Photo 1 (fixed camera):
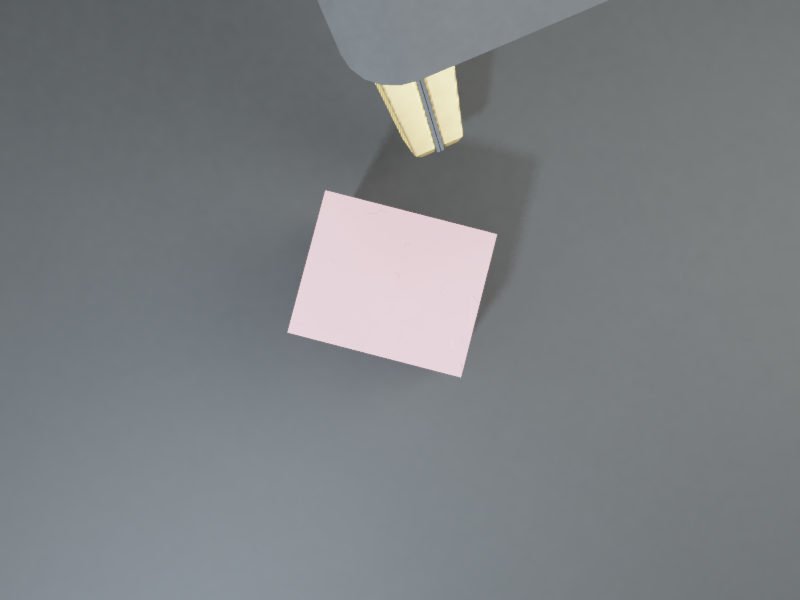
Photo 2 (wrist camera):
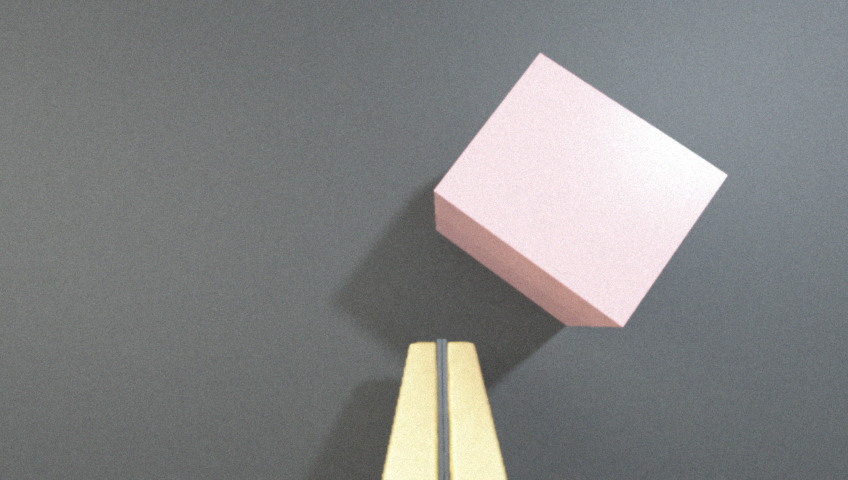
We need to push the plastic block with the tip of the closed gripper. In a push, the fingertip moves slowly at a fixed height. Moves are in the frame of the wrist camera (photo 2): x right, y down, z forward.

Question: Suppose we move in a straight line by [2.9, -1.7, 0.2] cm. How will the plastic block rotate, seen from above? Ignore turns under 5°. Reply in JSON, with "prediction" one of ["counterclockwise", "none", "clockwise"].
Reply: {"prediction": "counterclockwise"}
